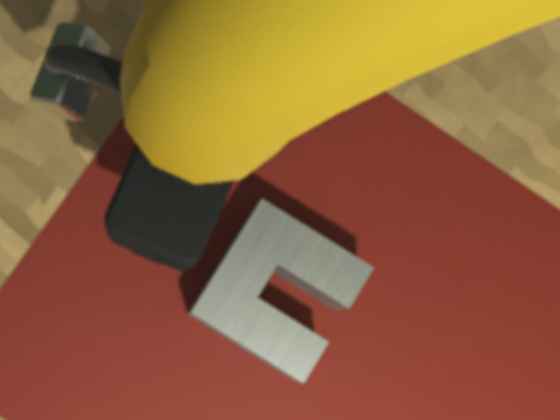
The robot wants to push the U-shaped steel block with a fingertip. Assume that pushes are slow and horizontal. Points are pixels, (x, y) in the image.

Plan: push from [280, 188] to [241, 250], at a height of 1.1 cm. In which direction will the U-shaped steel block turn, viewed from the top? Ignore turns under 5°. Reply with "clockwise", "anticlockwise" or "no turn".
anticlockwise
